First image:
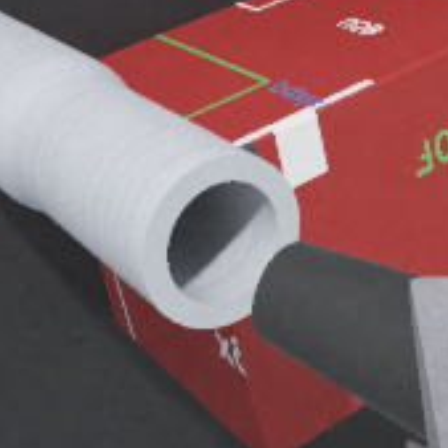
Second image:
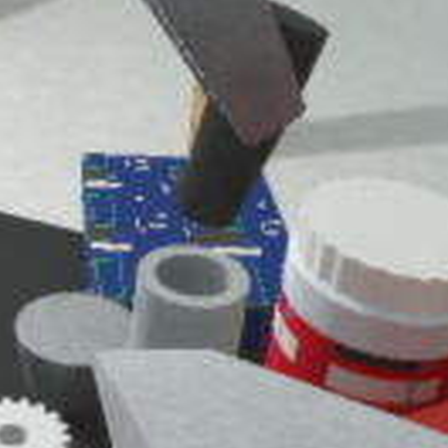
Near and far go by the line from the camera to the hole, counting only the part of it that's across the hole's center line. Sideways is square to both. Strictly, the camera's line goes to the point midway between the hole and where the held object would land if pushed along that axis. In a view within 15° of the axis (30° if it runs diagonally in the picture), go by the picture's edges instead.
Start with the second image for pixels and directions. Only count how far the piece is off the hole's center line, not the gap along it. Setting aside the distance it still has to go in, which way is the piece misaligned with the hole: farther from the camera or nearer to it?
Nearer
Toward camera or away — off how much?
0.7 mm toward the camera.
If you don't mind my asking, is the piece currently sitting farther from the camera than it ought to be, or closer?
closer
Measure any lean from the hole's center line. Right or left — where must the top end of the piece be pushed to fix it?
It must be pushed to the left.
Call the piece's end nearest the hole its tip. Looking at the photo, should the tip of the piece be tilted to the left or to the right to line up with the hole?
To the right.
